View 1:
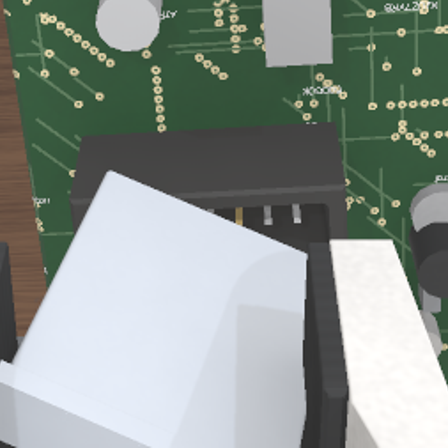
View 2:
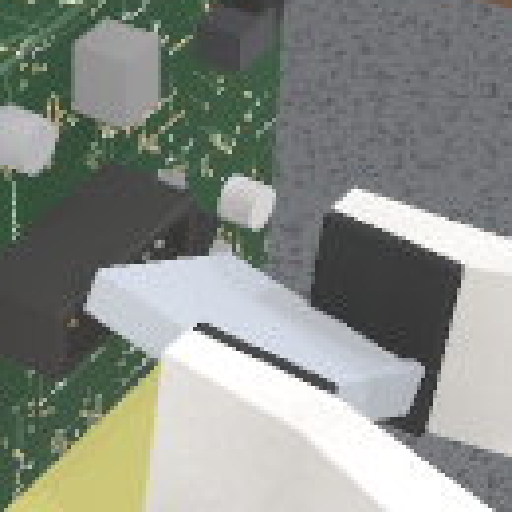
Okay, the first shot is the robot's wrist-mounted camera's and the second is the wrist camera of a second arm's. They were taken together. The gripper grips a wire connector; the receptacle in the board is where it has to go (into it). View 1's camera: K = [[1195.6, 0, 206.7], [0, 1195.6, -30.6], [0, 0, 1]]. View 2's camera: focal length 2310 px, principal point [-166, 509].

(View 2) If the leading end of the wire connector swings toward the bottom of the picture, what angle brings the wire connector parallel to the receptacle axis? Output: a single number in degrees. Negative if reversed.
9
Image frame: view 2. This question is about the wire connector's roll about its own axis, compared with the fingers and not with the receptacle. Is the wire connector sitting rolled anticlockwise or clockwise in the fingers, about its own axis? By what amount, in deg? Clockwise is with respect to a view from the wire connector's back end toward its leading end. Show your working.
Across its leading end, its midline runs from [150, 301] to [165, 259]
Square in the fingers, that would run from [155, 299] to [160, 260]
So it's rolled about 19° clockwise
=> 19° clockwise
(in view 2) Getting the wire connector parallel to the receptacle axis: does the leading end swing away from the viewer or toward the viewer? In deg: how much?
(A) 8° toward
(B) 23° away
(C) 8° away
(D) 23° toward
A
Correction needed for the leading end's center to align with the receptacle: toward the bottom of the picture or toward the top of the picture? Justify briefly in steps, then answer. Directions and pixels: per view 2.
Leading end at [157, 280], receptacle at [129, 287]
Gap along the axis ≈ 3.6 mm
Pushed straight in, it lands at [131, 269]
Its miss has a component of 17.2 px toward the top of the picture
Scale that way ≈ 8.64 px/mm
Offset = 17.2 / 8.64 = 2.0 mm
=> down
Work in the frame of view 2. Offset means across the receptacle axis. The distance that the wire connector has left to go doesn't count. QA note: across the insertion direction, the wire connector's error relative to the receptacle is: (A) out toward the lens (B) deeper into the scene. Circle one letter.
A
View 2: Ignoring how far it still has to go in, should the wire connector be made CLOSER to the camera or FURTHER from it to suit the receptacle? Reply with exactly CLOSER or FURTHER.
FURTHER
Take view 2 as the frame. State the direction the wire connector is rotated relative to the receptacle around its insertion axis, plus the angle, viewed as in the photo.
clockwise, 24°
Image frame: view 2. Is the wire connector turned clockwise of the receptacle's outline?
Yes.
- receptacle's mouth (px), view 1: [210, 233]
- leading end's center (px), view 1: [212, 235]
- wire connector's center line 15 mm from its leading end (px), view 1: [177, 340]
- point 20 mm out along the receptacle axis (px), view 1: [208, 370]
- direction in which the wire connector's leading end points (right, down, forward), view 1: [0.21, -0.42, 0.88]
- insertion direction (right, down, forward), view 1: [0.01, -0.40, 0.92]
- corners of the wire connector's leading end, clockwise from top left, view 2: [96, 267], [230, 251], [215, 292], [81, 310]
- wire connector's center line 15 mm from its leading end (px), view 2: [252, 341]
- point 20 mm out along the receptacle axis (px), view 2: [277, 348]
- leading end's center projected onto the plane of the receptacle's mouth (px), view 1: [212, 214]
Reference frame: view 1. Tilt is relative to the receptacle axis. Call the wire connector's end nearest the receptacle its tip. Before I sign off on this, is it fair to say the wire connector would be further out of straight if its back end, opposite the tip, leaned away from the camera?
Yes
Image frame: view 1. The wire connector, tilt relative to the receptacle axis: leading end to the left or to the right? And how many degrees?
12° right
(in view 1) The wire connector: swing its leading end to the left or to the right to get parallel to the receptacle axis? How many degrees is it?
12° left
